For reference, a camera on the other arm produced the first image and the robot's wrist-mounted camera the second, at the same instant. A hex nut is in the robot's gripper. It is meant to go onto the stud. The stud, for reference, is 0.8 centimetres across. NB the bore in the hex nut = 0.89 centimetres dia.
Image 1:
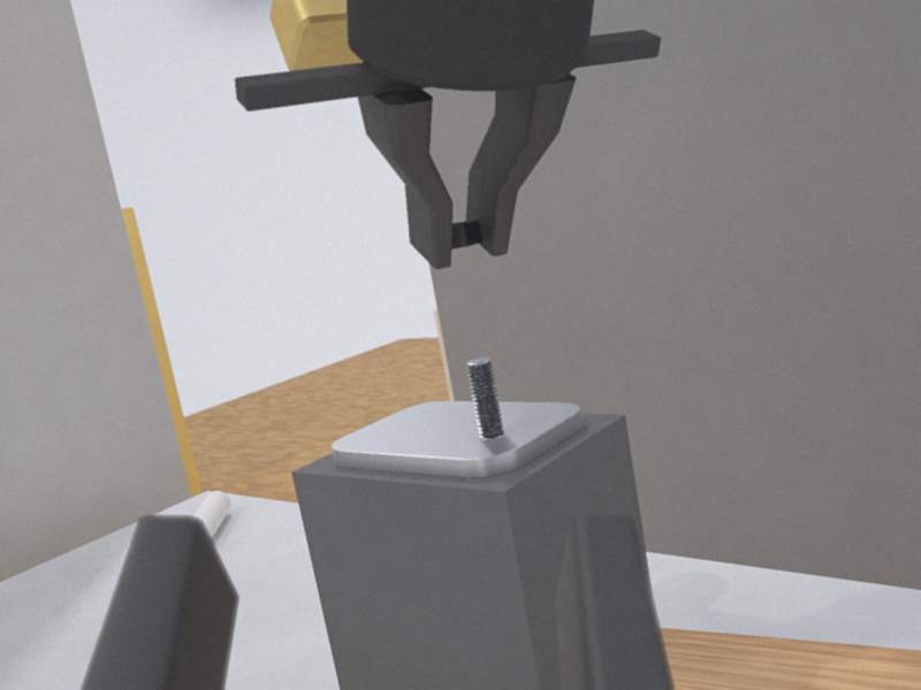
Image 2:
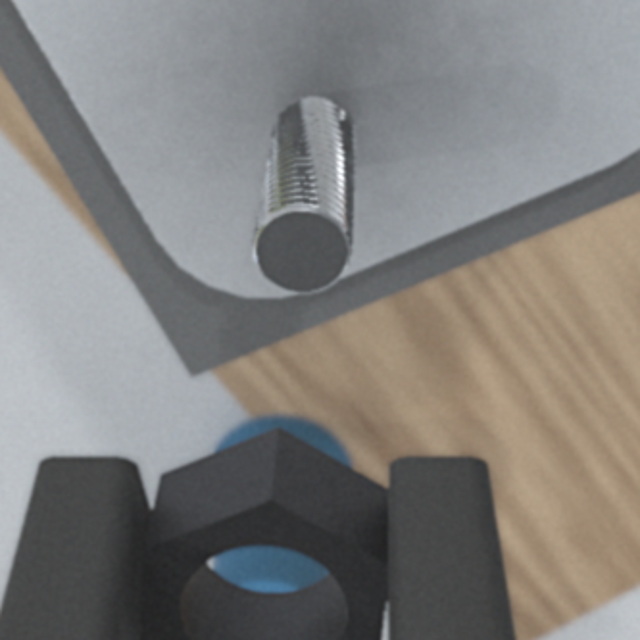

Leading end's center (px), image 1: (458, 246)
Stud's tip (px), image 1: (478, 360)
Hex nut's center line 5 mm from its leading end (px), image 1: (455, 229)
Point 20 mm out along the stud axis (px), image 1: (466, 295)
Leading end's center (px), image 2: (272, 531)
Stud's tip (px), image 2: (301, 252)
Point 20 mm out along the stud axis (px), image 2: (286, 391)
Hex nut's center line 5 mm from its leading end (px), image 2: (266, 590)
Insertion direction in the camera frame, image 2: [0.00, -0.42, 0.91]
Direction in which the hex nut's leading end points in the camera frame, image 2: [0.00, -0.42, 0.91]
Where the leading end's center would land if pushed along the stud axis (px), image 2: (301, 252)
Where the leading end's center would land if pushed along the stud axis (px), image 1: (478, 360)
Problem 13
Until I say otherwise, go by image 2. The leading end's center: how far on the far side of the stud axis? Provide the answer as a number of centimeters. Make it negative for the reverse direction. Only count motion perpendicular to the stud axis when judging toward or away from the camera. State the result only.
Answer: 0.00
